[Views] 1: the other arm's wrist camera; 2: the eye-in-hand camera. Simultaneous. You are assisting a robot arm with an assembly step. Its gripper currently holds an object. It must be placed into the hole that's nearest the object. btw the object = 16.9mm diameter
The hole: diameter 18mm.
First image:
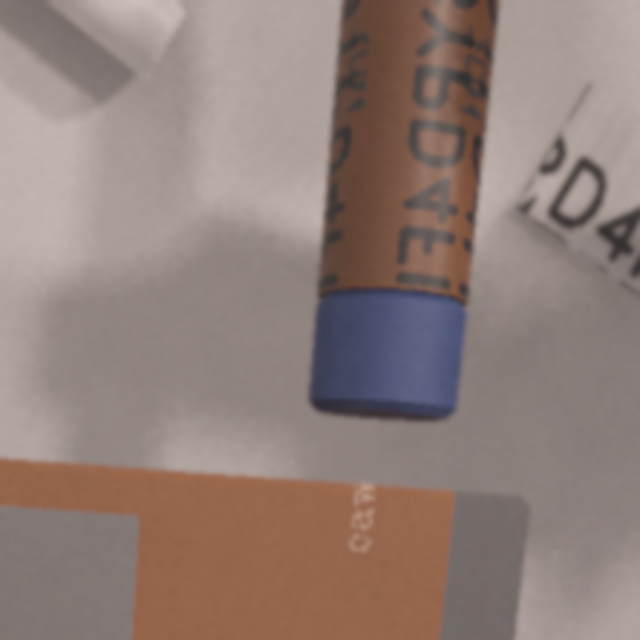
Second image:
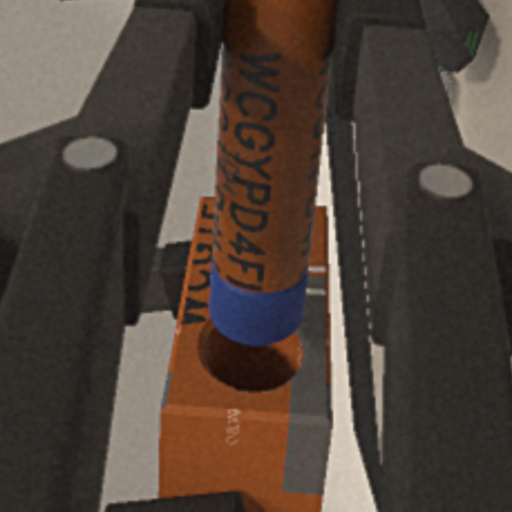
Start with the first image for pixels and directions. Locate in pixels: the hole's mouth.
x=373, y=486

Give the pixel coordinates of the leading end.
x=380, y=415

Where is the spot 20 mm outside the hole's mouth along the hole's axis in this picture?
x=391, y=306

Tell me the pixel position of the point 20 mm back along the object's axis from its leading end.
x=398, y=231

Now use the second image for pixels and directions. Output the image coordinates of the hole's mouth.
x=253, y=345

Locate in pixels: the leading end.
x=256, y=311

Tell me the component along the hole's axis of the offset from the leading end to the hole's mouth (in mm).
8

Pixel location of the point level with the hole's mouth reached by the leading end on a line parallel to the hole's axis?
x=253, y=345

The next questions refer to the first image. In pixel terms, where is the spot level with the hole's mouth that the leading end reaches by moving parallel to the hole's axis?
x=373, y=486
